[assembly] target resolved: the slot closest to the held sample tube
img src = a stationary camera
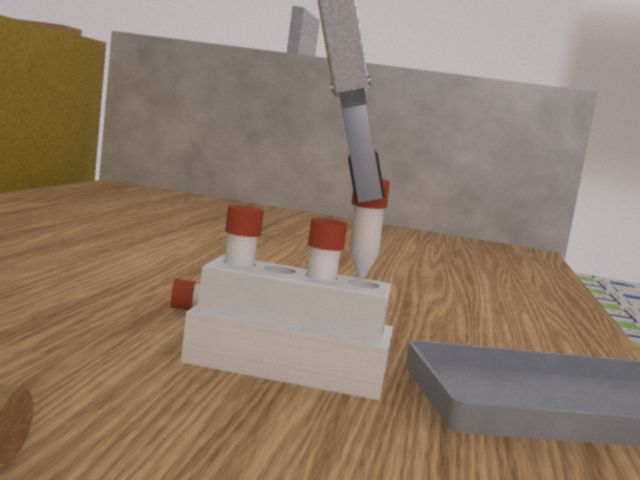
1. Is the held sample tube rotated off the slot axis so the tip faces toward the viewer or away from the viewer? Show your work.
If it were straight, the held sample tube would be seen about 78° from end-on
It's seen about 75° from end-on
Its back end leans 78 - 75 = 3° toward the viewer, so its tip points away from the viewer
So: away

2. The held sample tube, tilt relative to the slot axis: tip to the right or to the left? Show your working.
Tip at [361, 277]
30 mm back along its center line: [367, 225]
If it were straight, that would be at [369, 225]
The difference has a component of 2.3 px to the left
At about 1.78 px/mm, that's 2.3 / 1.78 = 1.3 mm
Its back end leans asin(1.3 / 30) = 2° that way, so its tip points to the right
So: right

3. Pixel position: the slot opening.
[363, 283]

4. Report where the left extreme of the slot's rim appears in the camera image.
[347, 281]

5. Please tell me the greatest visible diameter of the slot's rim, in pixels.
33 px

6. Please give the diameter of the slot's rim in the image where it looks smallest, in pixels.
7 px

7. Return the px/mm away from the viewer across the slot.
0.4

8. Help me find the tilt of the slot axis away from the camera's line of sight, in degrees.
77 degrees

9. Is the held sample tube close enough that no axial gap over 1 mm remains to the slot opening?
yes

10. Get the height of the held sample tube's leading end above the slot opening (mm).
0.4 mm

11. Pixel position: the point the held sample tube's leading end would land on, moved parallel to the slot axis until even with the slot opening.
[361, 277]

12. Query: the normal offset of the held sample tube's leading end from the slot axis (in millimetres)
15.1 mm
